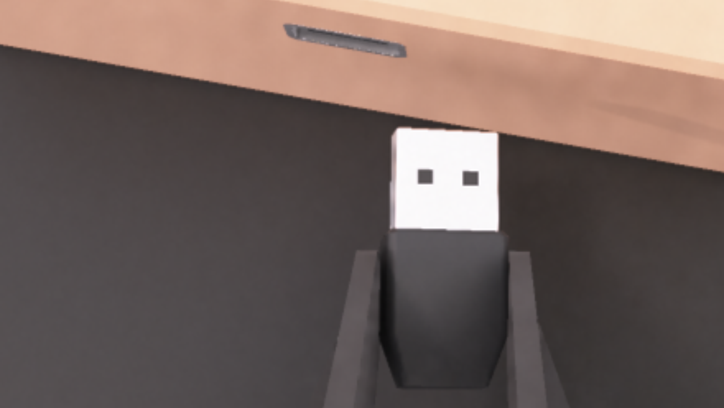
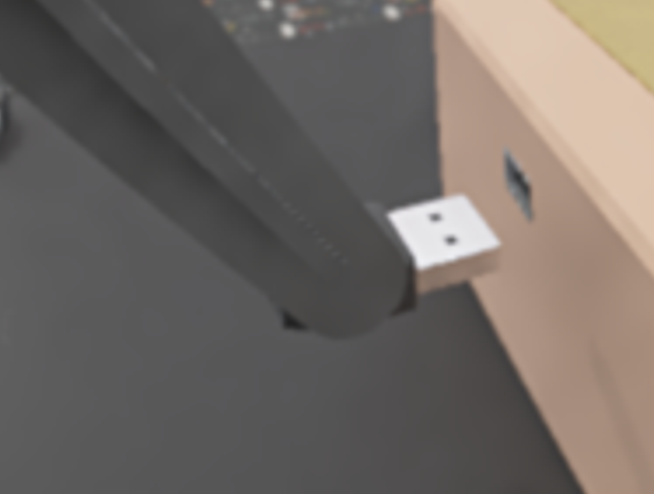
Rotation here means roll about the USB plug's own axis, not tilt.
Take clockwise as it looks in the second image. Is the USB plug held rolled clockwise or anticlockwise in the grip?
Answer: clockwise
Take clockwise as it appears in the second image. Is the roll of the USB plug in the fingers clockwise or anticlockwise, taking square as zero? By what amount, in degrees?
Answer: 11 degrees clockwise
